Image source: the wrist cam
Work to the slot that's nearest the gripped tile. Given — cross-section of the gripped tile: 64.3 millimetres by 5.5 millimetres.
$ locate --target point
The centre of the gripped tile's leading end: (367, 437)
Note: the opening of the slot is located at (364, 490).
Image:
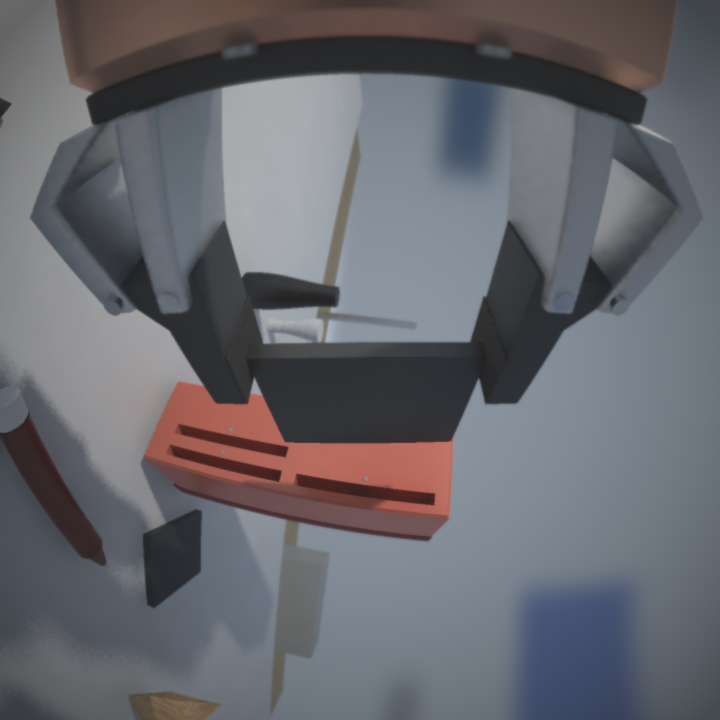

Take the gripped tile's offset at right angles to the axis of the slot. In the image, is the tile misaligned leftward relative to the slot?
No
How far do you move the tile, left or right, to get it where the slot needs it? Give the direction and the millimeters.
1.4 mm left
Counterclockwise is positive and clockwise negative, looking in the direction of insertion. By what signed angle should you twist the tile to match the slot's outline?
-9°
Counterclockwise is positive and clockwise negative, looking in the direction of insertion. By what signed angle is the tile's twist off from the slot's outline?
+9°
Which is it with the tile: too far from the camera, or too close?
Too far from the camera, 11.6 mm.
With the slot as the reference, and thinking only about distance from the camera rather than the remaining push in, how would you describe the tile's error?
Further from the camera than the target
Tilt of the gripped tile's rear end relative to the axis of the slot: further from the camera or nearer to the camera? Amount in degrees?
0°
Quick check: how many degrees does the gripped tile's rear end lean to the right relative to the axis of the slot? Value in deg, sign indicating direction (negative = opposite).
-1
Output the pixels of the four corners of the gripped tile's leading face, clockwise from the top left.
(286, 430), (449, 429), (451, 441), (285, 442)
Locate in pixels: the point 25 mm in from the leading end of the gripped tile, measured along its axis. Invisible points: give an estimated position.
(367, 404)
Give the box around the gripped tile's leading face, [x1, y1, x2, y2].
[285, 429, 451, 442]
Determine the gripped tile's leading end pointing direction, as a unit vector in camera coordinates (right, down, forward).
[0.01, 0.60, 0.80]
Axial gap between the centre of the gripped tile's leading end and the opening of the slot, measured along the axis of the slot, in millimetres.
32.2 mm
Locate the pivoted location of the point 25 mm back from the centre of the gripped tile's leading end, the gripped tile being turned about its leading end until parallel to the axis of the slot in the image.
(368, 403)
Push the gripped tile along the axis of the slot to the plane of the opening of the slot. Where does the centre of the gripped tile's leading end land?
(367, 467)
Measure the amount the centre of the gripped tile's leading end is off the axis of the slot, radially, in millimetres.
11.7
